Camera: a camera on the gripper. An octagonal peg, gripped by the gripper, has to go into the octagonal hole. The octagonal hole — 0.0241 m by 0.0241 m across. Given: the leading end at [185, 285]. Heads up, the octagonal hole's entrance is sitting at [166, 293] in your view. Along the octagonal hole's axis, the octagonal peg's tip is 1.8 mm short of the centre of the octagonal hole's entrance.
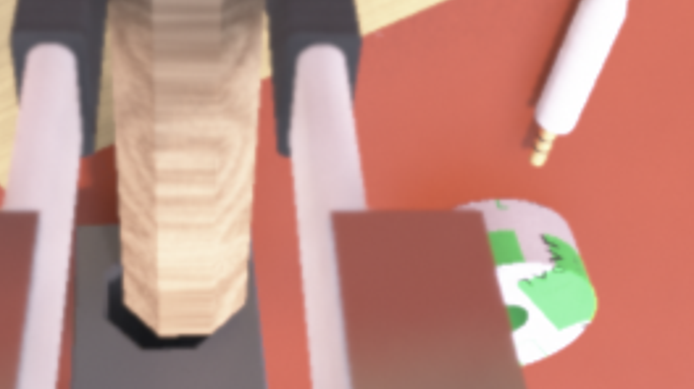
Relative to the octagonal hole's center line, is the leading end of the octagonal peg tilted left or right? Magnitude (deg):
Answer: 2° right
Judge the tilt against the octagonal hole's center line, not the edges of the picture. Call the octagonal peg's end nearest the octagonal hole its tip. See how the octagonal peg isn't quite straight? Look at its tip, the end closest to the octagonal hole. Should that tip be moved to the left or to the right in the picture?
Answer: Left
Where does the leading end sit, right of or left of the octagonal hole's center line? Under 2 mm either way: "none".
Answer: Right
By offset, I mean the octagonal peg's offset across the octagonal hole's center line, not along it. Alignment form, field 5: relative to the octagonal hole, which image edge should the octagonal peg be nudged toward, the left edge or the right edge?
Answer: Left edge
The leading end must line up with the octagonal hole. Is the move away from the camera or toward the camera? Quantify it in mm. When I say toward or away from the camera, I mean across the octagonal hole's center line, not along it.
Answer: 1 mm toward
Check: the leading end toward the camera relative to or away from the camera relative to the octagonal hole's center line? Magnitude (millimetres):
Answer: 1 mm away
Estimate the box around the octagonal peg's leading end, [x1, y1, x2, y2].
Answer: [131, 241, 238, 332]
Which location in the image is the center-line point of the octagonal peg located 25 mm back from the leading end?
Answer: [185, 207]
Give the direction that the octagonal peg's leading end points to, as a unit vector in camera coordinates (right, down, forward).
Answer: [-0.03, 0.76, 0.64]
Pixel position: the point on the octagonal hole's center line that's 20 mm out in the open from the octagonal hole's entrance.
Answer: [169, 233]
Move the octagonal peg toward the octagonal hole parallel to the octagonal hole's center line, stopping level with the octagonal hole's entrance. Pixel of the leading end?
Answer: [184, 290]
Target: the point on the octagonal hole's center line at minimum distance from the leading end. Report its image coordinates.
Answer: [166, 287]
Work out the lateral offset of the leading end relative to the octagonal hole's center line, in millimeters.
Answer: 4
